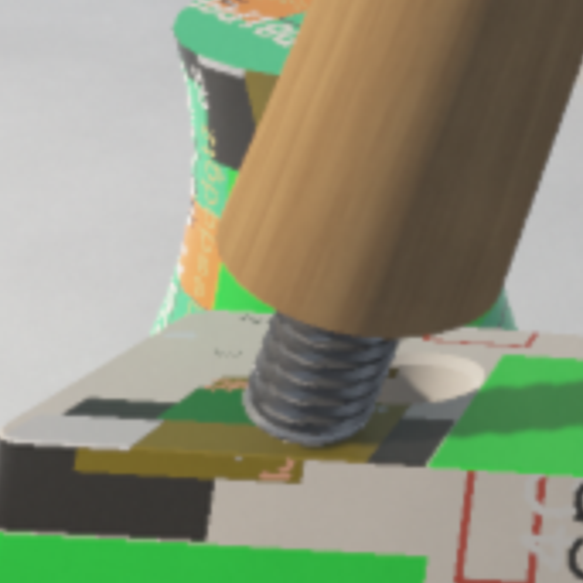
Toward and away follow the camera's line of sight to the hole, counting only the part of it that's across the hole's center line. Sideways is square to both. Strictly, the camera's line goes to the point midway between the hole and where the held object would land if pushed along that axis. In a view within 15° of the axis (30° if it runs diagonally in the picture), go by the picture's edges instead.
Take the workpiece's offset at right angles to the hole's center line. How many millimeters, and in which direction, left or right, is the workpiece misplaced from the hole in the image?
7.8 mm, left

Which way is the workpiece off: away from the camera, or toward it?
toward

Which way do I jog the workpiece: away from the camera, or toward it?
away

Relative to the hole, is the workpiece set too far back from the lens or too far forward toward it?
Too far forward toward the lens, 10.0 mm.

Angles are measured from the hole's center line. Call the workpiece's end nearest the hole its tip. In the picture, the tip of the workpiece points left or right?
left

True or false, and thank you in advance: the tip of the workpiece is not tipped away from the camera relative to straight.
False

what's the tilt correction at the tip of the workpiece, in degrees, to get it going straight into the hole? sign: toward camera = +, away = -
+17°
